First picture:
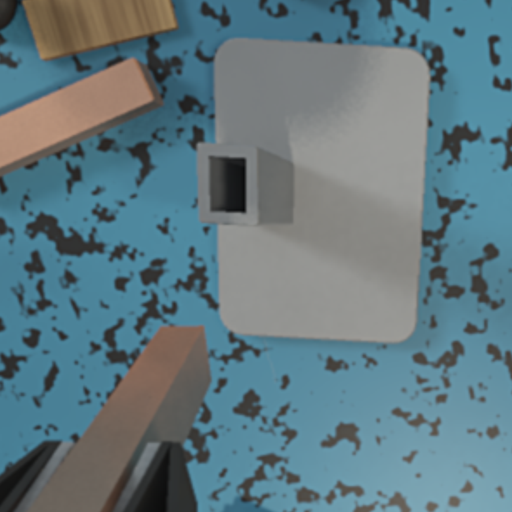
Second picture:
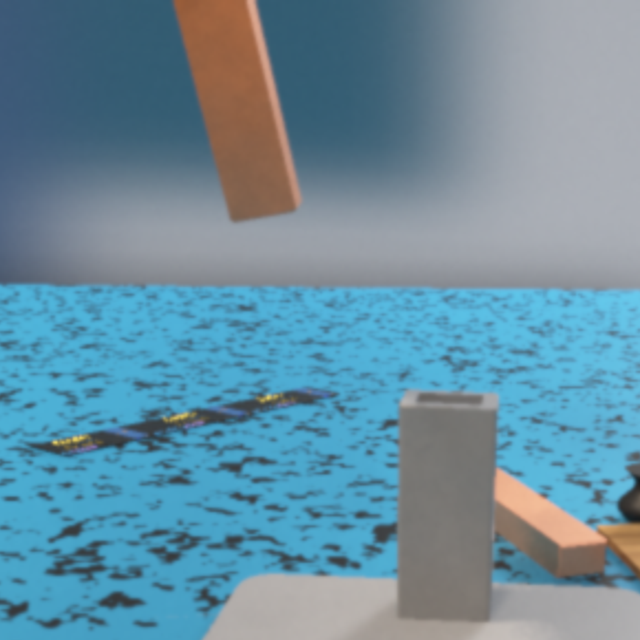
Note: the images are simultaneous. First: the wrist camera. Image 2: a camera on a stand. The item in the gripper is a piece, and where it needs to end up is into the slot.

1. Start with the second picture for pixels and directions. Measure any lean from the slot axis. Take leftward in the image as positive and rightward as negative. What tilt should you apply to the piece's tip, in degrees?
12.5°

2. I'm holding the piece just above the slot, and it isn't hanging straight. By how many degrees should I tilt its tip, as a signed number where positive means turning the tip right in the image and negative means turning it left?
-12.5°

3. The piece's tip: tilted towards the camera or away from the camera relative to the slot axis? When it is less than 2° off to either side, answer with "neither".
away

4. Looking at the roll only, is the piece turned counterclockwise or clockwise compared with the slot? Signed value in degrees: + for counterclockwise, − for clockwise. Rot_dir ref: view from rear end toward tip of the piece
2.8
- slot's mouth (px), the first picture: (227, 184)
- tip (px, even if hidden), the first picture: (187, 353)
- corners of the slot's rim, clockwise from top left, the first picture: (208, 155), (246, 157), (246, 213), (209, 211)
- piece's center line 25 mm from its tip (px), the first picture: (161, 399)
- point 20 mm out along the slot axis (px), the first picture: (205, 180)
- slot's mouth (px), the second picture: (449, 398)
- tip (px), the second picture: (267, 213)
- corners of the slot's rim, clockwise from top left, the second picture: (419, 392), (483, 395), (481, 404), (414, 402)
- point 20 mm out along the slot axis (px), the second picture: (451, 313)
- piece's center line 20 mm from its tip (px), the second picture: (244, 122)
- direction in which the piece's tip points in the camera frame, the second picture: [0.16, 0.90, 0.40]
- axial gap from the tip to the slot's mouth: 0.041 m
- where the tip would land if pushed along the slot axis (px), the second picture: (271, 392)
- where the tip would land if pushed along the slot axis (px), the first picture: (234, 327)
